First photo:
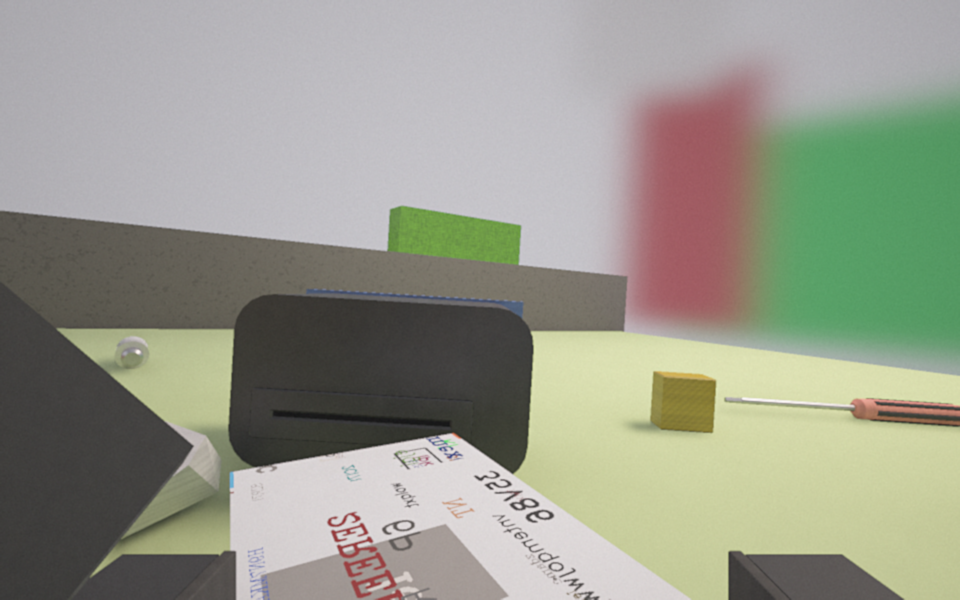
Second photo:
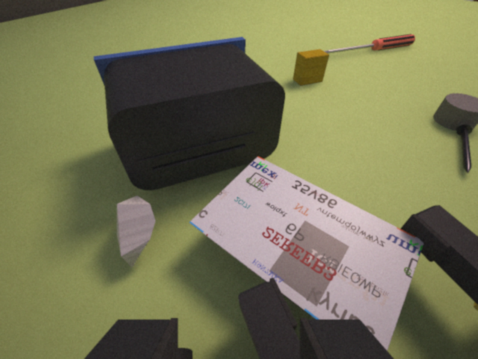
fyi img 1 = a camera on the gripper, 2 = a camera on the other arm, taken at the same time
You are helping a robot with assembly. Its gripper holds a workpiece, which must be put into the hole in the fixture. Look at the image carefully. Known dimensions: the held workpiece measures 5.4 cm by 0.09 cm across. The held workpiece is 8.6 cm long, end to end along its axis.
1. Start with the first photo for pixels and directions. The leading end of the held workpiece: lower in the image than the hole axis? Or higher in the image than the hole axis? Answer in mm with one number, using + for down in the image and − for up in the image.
0.5
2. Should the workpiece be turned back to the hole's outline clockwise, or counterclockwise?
clockwise
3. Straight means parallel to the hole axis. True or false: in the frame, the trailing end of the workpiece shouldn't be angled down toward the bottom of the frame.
True
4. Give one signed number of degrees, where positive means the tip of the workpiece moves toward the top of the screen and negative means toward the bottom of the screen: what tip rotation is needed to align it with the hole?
-2
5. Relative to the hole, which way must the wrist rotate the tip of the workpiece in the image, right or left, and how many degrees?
Right, 29 degrees
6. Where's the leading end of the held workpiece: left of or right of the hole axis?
right
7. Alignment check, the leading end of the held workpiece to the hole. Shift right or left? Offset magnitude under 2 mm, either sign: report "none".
left
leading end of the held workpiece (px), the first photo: (354, 452)
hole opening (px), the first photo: (360, 419)
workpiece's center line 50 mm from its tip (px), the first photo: (433, 562)
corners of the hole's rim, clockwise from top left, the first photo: (274, 411), (447, 422), (447, 427), (273, 417)
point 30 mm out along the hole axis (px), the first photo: (327, 454)
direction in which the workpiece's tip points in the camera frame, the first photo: [-0.48, -0.03, 0.87]
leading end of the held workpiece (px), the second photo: (227, 186)
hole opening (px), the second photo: (201, 156)
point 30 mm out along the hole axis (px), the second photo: (218, 193)
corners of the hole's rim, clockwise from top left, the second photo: (154, 167), (244, 144), (244, 146), (155, 169)
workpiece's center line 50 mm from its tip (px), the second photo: (315, 240)
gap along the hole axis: 27.0 mm
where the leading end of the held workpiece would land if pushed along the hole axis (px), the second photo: (211, 154)
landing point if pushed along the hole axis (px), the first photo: (379, 421)
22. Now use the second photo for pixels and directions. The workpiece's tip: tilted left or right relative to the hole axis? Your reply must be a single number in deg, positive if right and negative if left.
-28
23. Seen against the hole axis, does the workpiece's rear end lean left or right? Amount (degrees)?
right, 28 deg
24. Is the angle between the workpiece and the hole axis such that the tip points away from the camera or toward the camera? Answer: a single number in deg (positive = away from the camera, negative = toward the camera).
-8
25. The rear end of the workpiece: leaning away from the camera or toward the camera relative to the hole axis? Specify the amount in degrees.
away, 8 deg
